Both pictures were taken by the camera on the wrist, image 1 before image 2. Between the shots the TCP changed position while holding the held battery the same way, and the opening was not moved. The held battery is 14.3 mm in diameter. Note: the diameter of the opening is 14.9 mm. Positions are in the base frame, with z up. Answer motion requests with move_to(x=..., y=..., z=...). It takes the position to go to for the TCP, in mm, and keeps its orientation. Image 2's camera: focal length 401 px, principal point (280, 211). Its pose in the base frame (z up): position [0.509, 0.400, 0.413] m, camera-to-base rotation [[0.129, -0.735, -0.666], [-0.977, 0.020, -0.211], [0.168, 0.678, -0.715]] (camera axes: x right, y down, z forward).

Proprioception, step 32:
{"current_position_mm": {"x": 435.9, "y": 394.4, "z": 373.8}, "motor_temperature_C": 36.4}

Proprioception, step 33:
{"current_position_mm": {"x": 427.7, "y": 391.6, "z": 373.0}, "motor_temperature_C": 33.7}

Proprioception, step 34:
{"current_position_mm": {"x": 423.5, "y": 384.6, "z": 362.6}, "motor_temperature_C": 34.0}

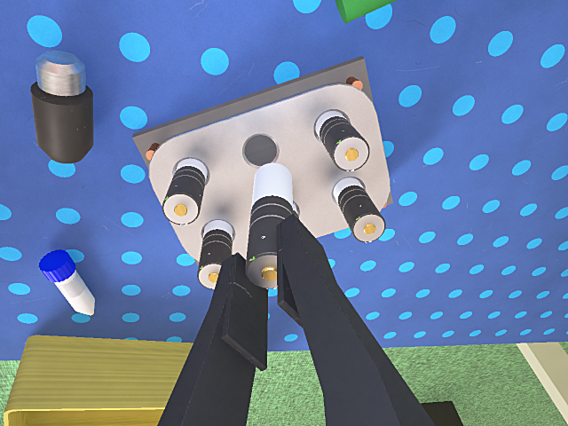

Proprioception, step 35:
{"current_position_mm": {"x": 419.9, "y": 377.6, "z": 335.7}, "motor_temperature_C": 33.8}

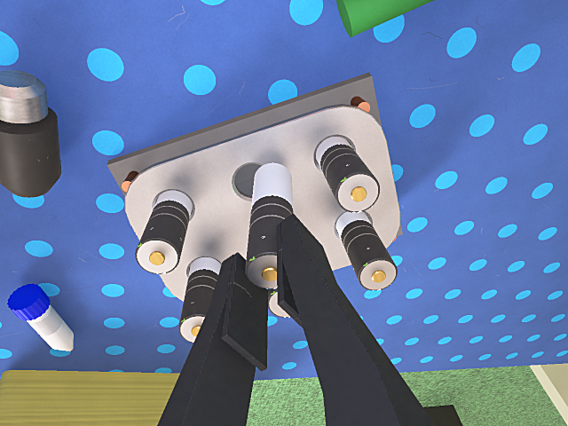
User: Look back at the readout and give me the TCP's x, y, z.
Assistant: {"x": 419.9, "y": 377.6, "z": 335.7}
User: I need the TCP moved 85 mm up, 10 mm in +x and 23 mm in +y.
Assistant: move_to(x=429.9, y=400.6, z=420.7)
